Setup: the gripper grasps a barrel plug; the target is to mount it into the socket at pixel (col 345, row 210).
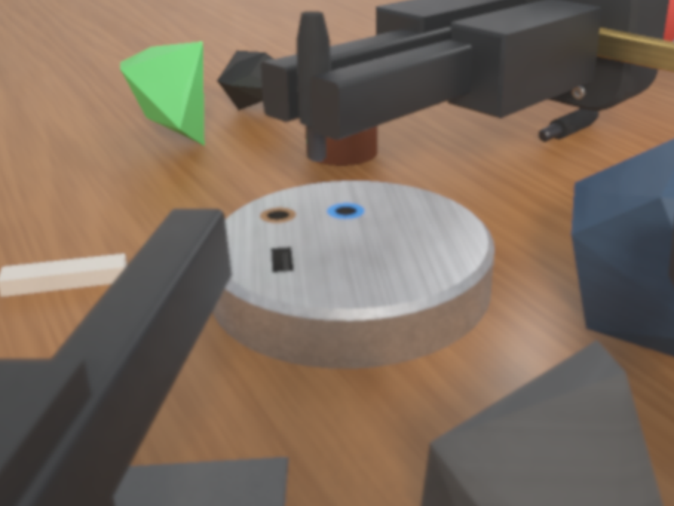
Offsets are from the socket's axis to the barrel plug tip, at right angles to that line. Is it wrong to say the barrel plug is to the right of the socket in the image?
Yes
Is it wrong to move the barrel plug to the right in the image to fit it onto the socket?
No
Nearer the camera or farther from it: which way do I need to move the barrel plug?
Nearer the camera.
